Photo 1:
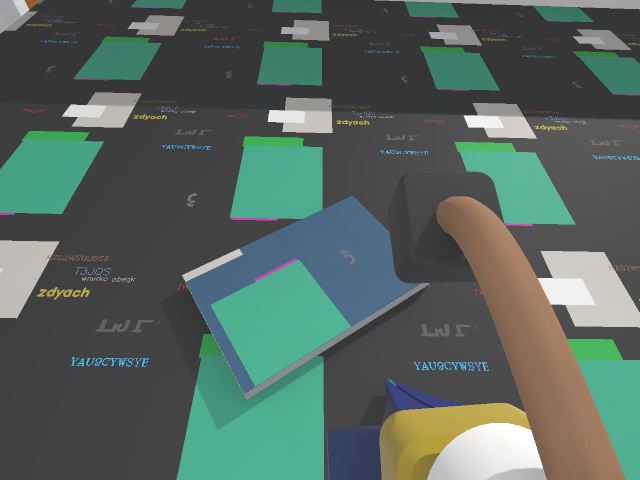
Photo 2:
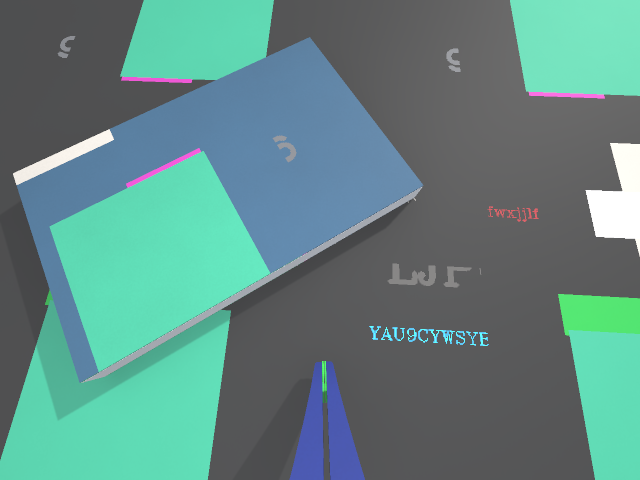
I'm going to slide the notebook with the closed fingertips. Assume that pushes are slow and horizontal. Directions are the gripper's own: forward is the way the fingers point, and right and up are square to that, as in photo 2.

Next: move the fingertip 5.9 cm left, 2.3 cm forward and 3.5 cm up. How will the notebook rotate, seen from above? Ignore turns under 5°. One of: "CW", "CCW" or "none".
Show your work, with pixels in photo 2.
The push goes from [324, 366] to [185, 265].
In photo 2, it goes mostly left.
The center of mass is at [220, 186].
The push's line passes below the center of mass.
Pushing left, below the center of mass, turns it clockwise.
Answer: CW

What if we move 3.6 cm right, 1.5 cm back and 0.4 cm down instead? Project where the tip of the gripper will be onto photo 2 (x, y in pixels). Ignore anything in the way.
[428, 405]

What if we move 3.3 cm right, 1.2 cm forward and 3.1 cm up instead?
[405, 279]

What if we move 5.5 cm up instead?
[320, 230]

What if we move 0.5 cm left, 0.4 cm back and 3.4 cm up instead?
[308, 293]
